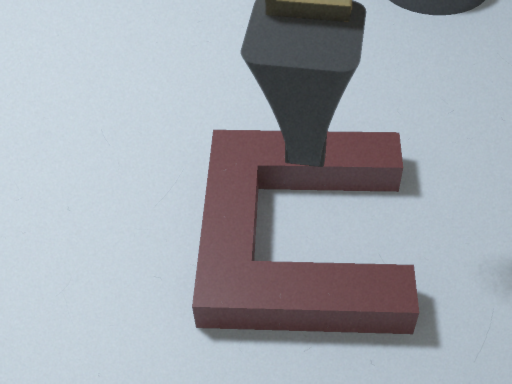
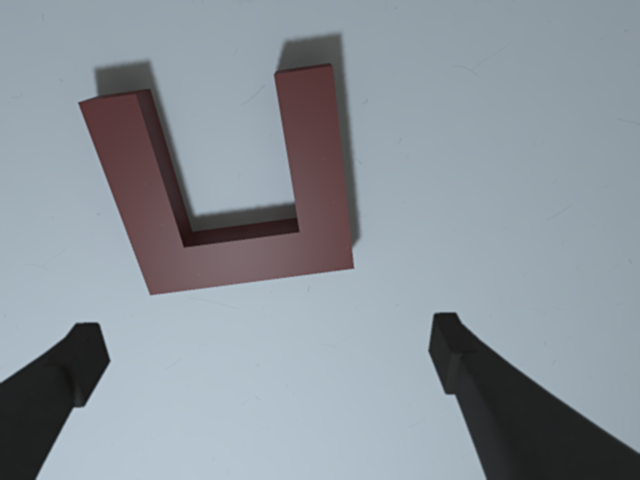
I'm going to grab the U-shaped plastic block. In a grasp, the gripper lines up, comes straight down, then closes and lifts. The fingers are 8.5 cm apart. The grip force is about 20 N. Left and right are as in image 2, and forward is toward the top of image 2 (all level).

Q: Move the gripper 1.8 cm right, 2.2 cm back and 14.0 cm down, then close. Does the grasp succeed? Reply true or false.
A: true
